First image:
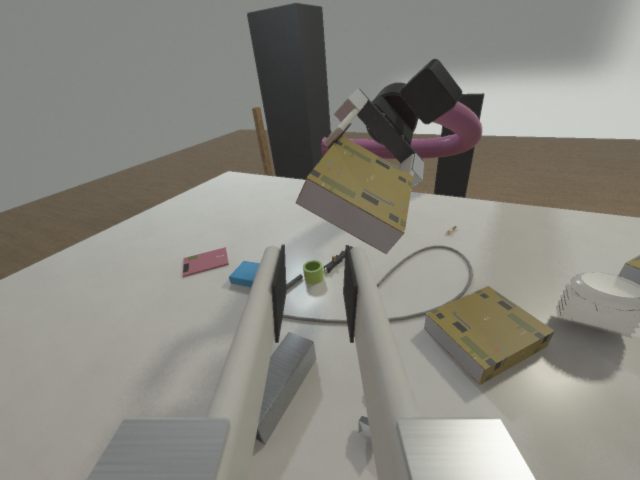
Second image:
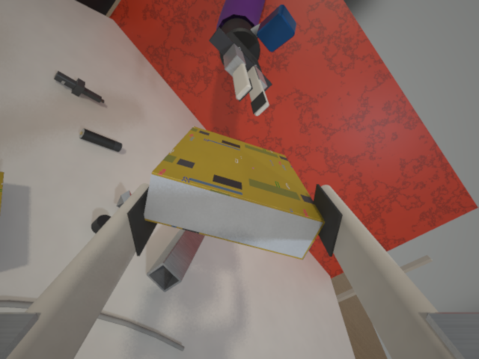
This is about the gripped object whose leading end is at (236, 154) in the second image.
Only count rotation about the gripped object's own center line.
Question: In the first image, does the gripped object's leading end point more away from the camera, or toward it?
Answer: Toward

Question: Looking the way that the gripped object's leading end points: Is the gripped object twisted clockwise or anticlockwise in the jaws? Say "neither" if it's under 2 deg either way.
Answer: Clockwise

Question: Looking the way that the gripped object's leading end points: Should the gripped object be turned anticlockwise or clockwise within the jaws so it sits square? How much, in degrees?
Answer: Anticlockwise, 17 deg

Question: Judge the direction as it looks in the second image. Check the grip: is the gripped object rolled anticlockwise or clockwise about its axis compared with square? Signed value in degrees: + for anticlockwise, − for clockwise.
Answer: -17
